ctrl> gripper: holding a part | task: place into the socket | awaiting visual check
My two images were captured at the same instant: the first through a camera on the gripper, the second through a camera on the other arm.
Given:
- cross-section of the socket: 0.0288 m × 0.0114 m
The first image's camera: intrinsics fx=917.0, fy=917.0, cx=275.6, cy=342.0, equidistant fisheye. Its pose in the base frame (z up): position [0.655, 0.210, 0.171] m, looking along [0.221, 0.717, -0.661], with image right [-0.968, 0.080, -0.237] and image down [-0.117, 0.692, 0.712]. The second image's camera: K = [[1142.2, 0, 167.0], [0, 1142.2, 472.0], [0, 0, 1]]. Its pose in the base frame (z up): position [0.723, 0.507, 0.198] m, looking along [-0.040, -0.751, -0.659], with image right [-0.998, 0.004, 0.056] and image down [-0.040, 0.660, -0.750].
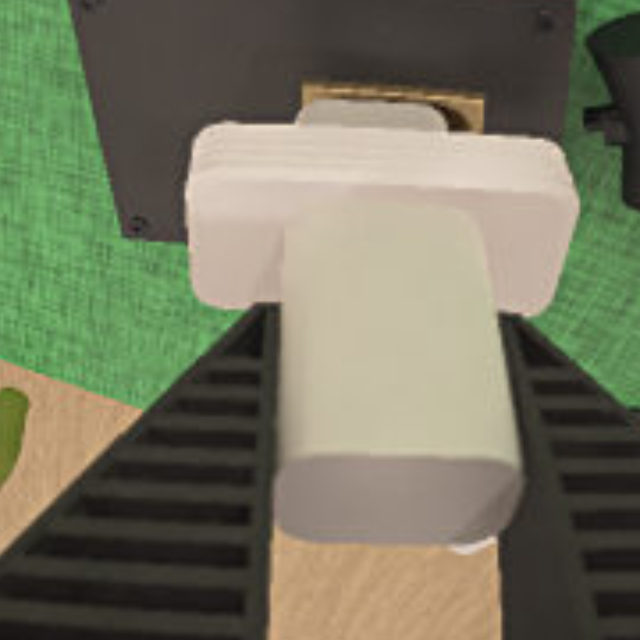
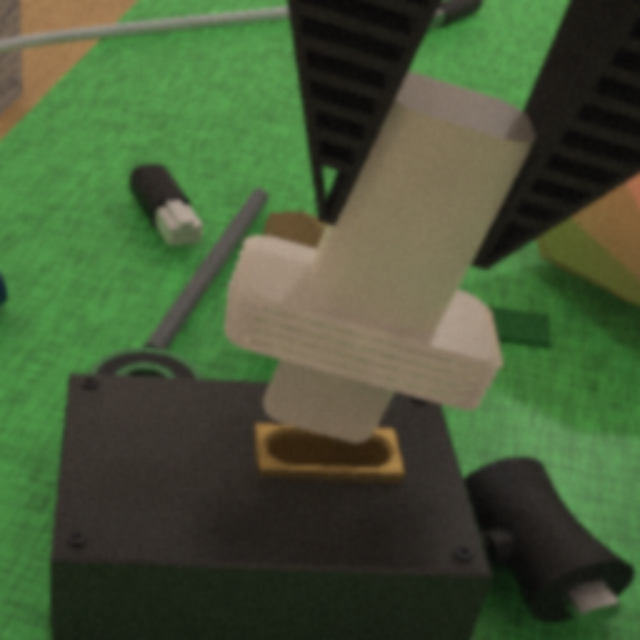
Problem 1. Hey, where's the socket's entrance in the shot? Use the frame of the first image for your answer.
(391, 130)

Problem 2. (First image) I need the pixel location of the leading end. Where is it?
(370, 122)

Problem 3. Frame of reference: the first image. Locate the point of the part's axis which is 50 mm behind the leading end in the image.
(386, 322)

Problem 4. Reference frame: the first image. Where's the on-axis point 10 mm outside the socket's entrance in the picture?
(383, 161)

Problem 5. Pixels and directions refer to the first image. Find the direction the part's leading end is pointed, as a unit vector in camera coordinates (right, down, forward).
[0.03, -0.73, 0.68]

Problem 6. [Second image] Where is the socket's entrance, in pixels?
(329, 447)

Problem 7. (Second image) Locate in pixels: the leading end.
(316, 420)

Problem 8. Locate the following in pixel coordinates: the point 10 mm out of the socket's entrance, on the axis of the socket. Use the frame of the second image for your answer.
(335, 413)

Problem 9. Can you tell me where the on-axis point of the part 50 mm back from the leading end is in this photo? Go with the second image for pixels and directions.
(399, 238)

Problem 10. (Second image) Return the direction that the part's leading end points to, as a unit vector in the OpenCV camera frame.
[-0.26, 0.72, 0.65]

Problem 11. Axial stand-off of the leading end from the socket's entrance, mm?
4.4 mm

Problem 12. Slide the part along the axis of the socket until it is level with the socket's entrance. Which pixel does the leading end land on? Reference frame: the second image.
(313, 435)

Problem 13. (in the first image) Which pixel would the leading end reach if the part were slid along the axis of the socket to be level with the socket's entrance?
(374, 110)

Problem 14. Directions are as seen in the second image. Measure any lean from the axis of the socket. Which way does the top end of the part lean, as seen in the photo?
Right

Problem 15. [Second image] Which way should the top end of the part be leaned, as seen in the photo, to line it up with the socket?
Left

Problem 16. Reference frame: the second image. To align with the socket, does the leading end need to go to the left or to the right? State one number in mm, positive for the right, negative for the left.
4.0

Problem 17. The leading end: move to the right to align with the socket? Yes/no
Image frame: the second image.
Yes

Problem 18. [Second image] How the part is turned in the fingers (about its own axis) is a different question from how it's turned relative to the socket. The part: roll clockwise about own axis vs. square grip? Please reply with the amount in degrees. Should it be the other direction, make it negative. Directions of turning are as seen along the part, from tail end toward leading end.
0

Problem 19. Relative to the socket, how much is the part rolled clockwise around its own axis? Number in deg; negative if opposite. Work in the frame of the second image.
6

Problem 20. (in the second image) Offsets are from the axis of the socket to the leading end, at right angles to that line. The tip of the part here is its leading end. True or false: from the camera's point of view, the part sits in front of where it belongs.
False

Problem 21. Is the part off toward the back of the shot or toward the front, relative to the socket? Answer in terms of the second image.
Toward the back

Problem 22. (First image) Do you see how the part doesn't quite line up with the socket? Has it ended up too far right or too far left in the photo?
It's ended up too far left.

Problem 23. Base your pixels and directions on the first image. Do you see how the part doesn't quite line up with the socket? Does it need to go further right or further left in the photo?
It needs to go further right.
